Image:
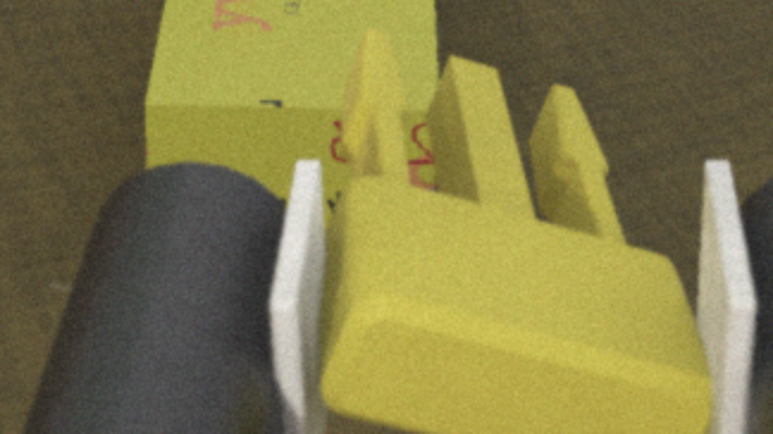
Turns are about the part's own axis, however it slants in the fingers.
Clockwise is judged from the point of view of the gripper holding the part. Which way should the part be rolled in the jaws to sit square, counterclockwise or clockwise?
counterclockwise
